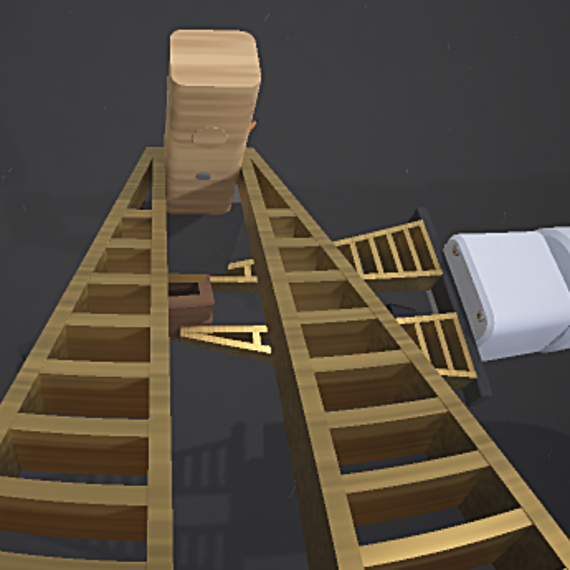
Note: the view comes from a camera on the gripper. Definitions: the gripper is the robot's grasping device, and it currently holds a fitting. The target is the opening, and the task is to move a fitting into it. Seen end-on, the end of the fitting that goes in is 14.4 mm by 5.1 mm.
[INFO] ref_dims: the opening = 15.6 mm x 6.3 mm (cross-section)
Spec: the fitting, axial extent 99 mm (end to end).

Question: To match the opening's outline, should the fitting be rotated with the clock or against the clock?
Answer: against
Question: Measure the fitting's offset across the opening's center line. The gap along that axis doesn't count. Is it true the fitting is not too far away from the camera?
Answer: Yes
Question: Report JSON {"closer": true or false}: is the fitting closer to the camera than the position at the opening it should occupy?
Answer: {"closer": true}
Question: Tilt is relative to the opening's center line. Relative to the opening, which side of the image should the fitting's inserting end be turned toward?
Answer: Left
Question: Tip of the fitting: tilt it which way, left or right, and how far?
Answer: 2° to the left
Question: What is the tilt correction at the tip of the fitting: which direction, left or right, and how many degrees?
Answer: Left, 2°
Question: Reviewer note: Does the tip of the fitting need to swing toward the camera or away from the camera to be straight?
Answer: The tip needs to swing 9° toward the camera.
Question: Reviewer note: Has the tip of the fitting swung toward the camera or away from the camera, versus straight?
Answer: The tip has swung 9° away from the camera.
